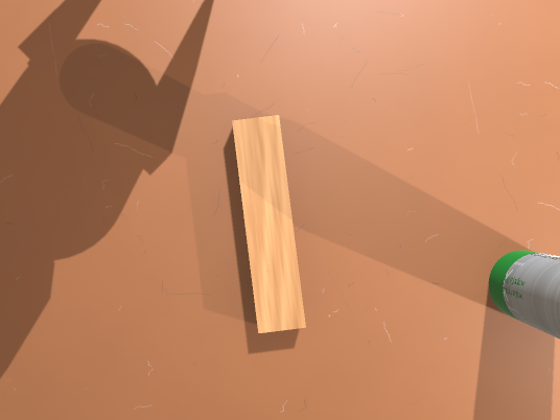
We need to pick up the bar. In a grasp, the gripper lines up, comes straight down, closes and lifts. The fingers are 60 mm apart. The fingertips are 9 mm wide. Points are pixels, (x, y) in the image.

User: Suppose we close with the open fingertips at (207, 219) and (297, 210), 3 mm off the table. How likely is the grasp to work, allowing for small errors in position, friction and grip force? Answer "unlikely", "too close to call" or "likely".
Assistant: likely
